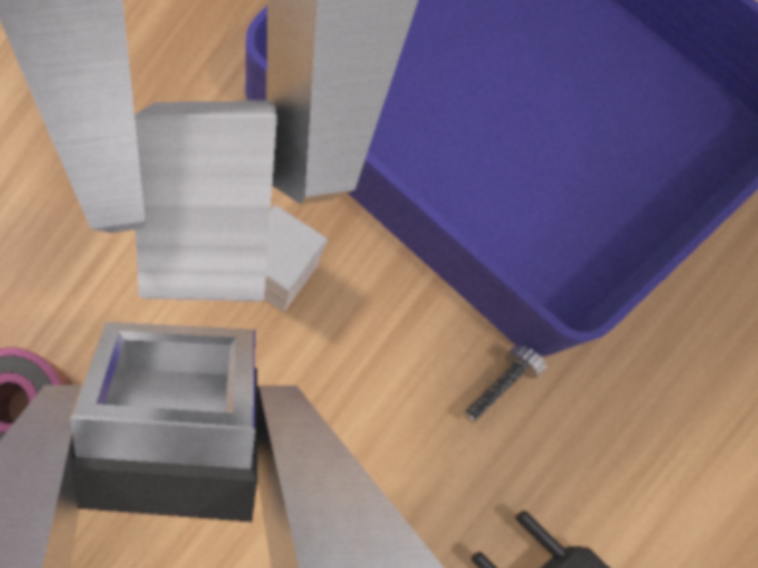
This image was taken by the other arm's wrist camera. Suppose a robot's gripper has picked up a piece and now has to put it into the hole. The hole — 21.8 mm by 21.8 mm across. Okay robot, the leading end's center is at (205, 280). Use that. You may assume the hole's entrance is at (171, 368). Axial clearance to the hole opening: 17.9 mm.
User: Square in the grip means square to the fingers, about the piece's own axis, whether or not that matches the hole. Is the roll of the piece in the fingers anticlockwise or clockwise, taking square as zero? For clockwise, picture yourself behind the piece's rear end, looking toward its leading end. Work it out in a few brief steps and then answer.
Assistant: Across its leading end, its midline runs from (152, 279) to (260, 281)
Square in the fingers, that would run from (152, 285) to (257, 275)
So it's rolled about 20° clockwise
Answer: Clockwise
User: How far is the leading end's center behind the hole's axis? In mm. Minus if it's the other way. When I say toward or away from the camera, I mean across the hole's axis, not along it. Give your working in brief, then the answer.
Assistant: Leading end at (205, 280), hole at (171, 368)
Gap along the axis ≈ 17.9 mm
Pushed straight in, it lands at (202, 366)
Its miss has a component of 2.3 px away from the viewer
Scale that way ≈ 3.06 px/mm
Offset = 2.3 / 3.06 = 0.8 mm
Answer: 0.8
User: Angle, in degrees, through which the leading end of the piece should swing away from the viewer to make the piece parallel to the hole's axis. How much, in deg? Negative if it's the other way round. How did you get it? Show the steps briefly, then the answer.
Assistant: If it were straight, the piece would be seen about 63° from end-on
It's seen about 71° from end-on
Its rear end leans 71 - 63 = 8° away from the viewer, so its leading end points toward the viewer
Answer: 8
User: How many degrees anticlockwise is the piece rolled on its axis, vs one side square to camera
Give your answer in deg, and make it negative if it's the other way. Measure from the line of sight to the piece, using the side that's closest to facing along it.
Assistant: -5
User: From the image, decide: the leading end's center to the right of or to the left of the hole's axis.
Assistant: Right
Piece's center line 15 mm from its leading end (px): (206, 186)
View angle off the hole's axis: 55°
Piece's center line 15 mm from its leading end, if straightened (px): (209, 190)
